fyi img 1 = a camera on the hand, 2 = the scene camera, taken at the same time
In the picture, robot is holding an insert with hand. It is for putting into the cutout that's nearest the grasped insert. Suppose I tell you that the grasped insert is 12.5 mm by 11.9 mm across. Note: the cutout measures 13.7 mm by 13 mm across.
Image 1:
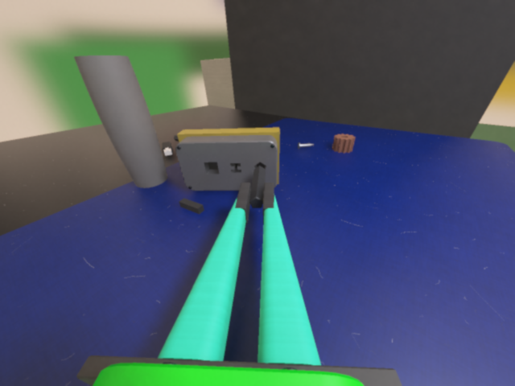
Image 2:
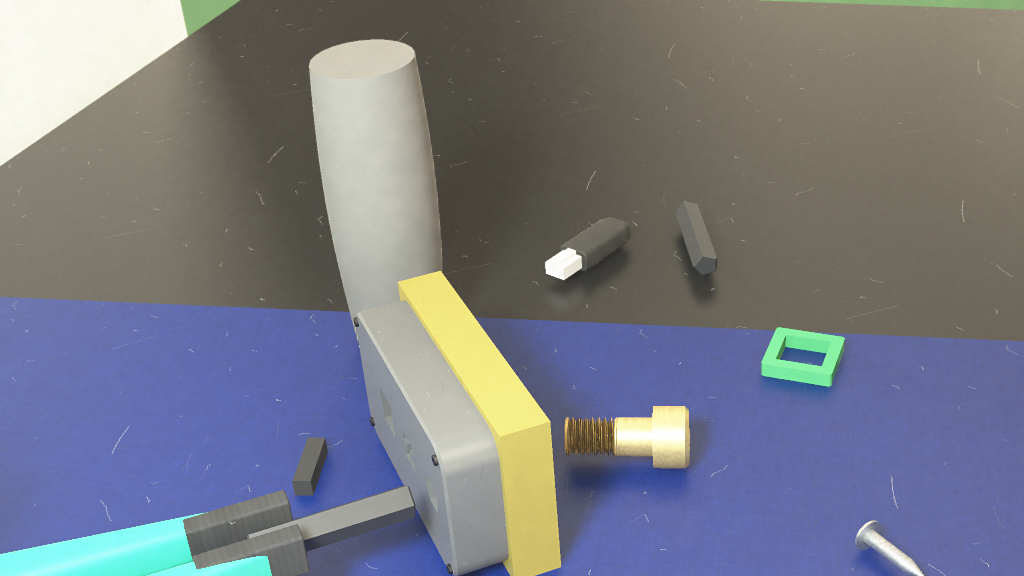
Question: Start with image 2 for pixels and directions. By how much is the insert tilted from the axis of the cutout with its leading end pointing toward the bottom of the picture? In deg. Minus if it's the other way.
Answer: 0
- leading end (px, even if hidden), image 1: (259, 170)
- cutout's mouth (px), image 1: (260, 167)
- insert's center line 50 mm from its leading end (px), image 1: (257, 197)
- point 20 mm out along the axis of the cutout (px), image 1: (259, 176)
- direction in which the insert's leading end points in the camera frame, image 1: [0.04, -0.56, 0.83]
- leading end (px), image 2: (411, 499)
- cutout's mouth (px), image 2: (431, 493)
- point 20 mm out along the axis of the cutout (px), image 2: (378, 509)
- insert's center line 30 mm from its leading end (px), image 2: (330, 524)
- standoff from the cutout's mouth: 7.8 mm
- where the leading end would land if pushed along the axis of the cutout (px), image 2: (431, 492)
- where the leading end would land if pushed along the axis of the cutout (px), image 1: (260, 167)
